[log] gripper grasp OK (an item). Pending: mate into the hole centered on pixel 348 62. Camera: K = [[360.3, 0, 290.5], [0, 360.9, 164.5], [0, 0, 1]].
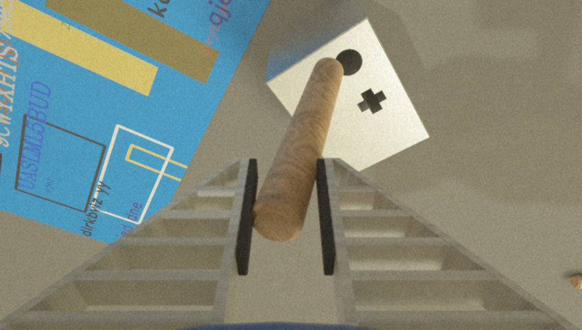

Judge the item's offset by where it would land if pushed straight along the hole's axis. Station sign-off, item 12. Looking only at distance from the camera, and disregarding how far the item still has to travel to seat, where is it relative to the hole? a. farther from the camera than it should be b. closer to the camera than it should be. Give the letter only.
b

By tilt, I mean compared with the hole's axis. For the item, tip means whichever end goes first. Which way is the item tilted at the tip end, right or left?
Right

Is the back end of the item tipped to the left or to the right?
left

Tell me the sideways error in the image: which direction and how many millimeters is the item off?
Left, 8 mm

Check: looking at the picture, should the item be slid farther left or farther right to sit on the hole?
Farther right
